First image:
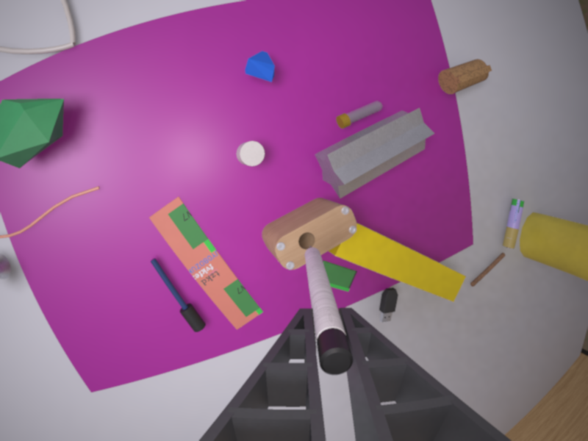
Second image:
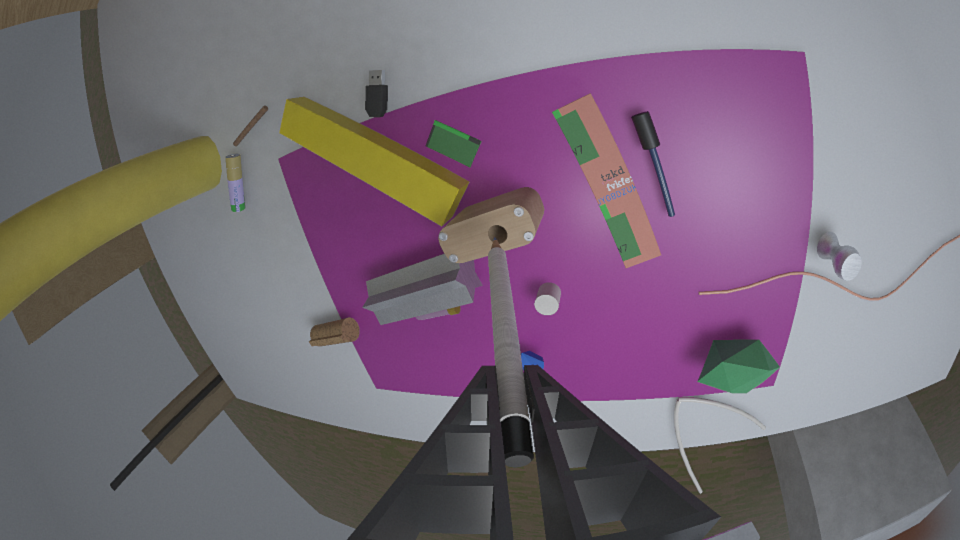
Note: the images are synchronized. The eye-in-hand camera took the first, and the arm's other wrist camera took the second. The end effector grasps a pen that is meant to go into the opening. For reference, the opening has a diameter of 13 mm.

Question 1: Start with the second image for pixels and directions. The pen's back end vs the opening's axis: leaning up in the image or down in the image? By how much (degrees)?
3° down

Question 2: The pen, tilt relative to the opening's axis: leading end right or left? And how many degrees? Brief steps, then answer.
Leading end at (494, 237)
50 mm back along its center line: (500, 283)
If it were straight, that would be at (468, 276)
The difference has a component of 30.5 px right
At about 1.99 px/mm, that's 30.5 / 1.99 = 15.3 mm
Its back end leans asin(15.3 / 50) = 18° that way, so its leading end points left
=> 18° left

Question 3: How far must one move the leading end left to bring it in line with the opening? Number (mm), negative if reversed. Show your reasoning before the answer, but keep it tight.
Leading end at (494, 237), opening at (497, 234)
Gap along the axis ≈ 9.8 mm
Pushed straight in, it lands at (498, 232)
Its miss has a component of 1.1 px right
Scale that way ≈ 1.54 px/mm
Offset = 1.1 / 1.54 = 0.7 mm
=> +0.7

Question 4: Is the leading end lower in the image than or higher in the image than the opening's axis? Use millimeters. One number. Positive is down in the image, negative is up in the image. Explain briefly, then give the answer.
Leading end at (494, 237), opening at (497, 234)
Gap along the axis ≈ 9.8 mm
Pushed straight in, it lands at (498, 232)
Its miss has a component of 2.6 px up in the image
Scale that way ≈ 1.45 px/mm
Offset = 2.6 / 1.45 = 1.8 mm
=> -1.8
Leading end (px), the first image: (310, 246)
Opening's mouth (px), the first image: (306, 240)
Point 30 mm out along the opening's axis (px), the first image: (322, 252)
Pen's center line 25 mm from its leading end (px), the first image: (312, 256)
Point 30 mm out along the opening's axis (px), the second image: (484, 254)
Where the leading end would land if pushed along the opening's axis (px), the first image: (305, 243)
